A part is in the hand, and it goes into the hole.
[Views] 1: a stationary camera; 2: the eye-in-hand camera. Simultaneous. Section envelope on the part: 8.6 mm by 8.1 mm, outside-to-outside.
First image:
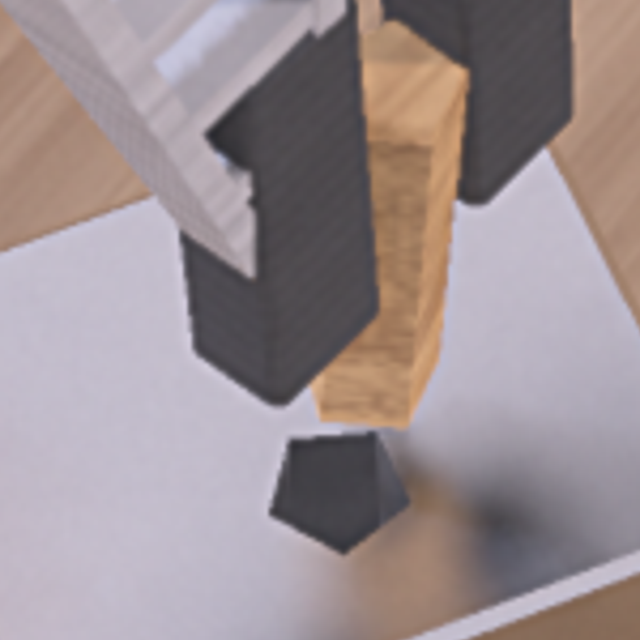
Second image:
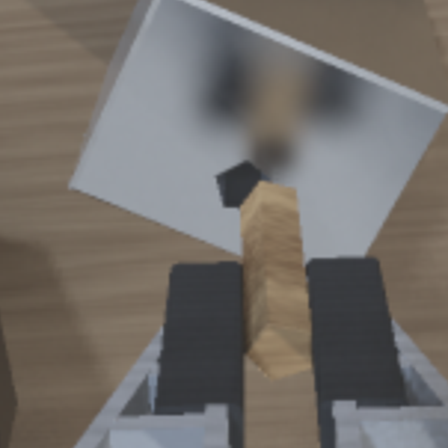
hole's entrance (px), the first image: (337, 488)
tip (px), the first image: (367, 374)
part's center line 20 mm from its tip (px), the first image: (380, 203)
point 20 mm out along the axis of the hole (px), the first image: (332, 332)
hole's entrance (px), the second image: (243, 187)
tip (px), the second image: (271, 205)
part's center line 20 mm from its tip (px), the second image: (277, 288)
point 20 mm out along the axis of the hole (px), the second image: (238, 261)
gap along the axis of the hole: 7.3 mm
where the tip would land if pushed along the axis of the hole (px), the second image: (272, 179)
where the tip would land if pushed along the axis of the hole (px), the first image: (369, 430)
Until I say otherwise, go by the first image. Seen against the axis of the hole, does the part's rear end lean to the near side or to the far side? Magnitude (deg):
1° to the far side
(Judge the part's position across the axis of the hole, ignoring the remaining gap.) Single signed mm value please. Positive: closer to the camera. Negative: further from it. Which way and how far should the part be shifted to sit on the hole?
4.0
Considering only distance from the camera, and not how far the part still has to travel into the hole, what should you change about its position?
Move it closer to the camera
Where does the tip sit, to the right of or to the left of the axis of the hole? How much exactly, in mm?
2.0 mm right
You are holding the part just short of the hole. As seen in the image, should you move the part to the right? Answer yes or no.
No
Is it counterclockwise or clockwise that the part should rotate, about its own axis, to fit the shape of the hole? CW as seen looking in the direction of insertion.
clockwise
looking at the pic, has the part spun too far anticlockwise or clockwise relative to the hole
anticlockwise
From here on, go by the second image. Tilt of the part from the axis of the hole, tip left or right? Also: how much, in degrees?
3° left
